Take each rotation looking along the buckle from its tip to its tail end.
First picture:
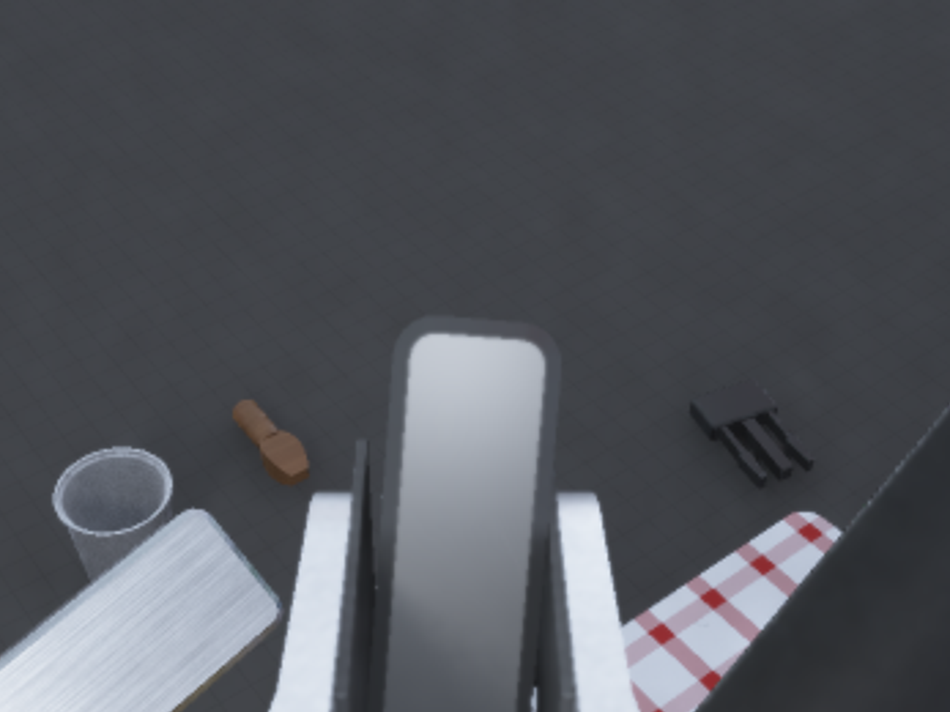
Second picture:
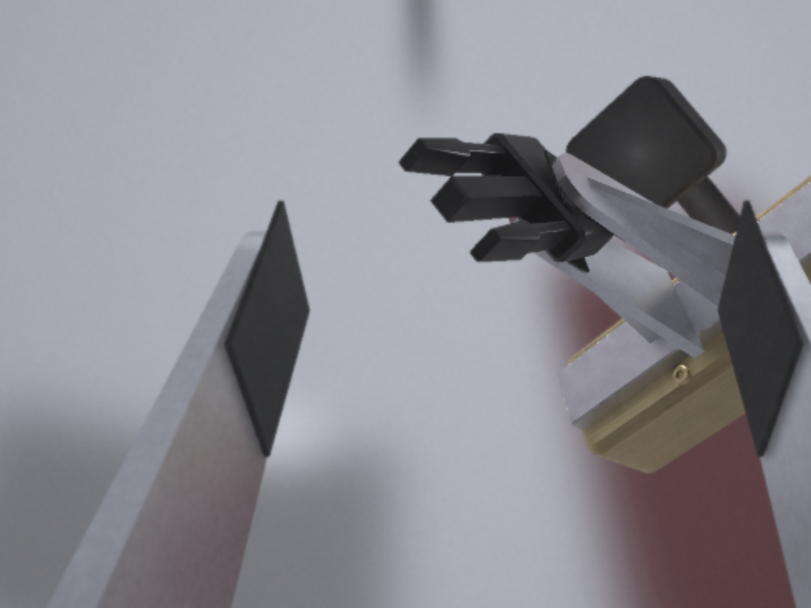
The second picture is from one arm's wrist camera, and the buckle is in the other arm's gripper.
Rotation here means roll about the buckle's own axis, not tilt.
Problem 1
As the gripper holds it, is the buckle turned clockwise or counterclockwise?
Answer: counterclockwise
